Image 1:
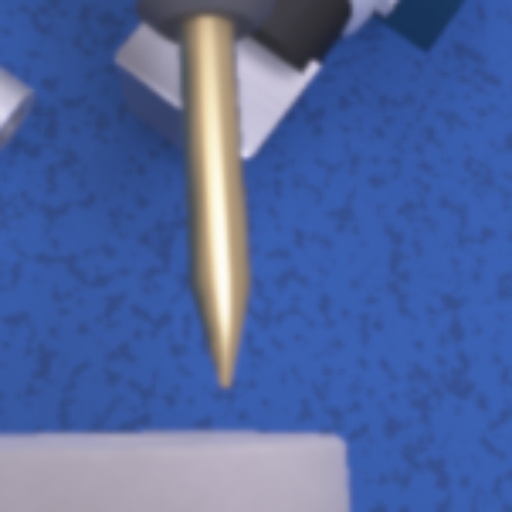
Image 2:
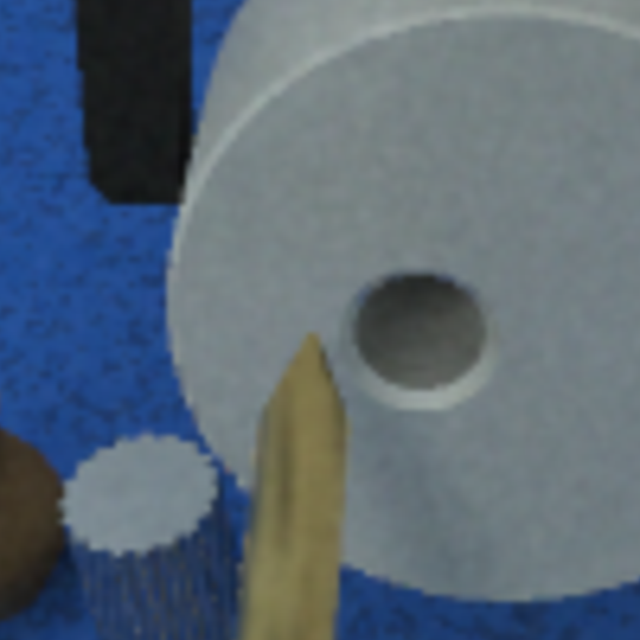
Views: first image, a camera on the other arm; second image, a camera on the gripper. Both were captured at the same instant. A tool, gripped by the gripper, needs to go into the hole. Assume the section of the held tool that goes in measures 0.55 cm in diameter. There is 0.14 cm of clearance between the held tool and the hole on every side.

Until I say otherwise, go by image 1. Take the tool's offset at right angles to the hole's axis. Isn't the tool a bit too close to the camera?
Yes
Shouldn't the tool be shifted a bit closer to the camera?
No
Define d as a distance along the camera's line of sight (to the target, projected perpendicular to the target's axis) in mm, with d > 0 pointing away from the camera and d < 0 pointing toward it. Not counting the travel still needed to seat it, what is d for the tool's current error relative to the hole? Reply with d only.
-2.1
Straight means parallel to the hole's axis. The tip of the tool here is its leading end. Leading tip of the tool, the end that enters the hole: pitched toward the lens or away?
Toward the lens
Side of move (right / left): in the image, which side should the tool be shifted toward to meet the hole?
Left
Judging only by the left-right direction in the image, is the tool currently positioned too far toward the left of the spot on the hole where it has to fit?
No
